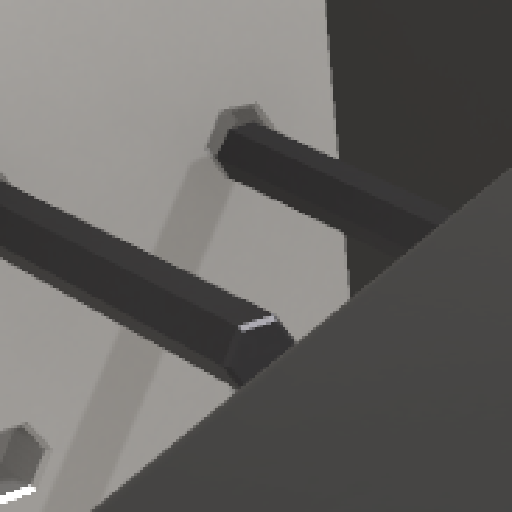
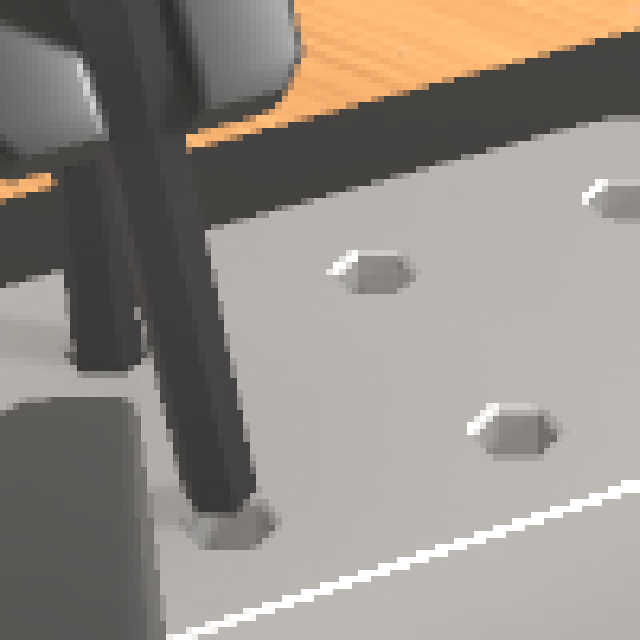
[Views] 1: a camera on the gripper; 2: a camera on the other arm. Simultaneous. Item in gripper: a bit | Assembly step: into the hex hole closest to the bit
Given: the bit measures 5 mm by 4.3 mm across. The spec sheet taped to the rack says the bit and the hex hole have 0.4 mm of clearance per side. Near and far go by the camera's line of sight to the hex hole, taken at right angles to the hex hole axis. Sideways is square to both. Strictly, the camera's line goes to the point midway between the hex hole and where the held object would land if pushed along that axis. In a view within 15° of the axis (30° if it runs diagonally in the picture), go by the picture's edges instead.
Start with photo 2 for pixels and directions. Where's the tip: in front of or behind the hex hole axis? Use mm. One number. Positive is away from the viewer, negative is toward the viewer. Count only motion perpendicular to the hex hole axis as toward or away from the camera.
1
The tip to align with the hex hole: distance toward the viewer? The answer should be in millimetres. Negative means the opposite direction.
1
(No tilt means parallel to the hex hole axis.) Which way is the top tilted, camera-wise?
Toward the camera.
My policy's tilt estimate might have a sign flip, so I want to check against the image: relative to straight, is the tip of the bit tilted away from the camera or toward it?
The tip is tilted away from the camera.
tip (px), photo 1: (239, 148)
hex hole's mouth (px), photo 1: (241, 140)
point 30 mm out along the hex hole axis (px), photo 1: (455, 221)
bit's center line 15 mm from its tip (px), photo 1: (363, 206)
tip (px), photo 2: (220, 492)
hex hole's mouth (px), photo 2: (230, 522)
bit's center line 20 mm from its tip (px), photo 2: (173, 277)
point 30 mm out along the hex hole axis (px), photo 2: (197, 126)
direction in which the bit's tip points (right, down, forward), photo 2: [0.08, 0.66, 0.75]
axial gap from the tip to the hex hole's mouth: 2 mm
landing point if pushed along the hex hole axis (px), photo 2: (222, 512)
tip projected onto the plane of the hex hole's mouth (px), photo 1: (228, 144)
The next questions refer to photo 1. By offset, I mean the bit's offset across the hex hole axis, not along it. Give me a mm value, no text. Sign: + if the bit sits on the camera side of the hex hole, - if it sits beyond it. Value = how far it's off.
1
